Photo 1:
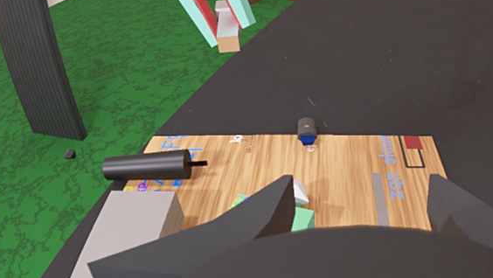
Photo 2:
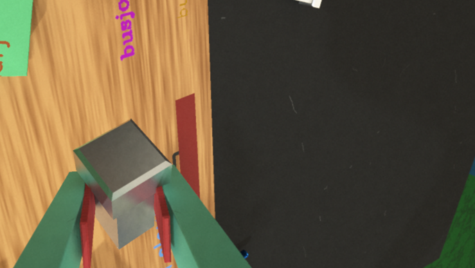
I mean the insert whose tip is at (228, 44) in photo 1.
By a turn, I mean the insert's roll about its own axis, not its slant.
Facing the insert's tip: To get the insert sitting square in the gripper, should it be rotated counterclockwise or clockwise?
counterclockwise
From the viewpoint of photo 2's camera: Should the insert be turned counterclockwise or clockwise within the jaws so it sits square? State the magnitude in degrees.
clockwise, 31°
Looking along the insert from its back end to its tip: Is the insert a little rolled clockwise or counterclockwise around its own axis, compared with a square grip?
counterclockwise
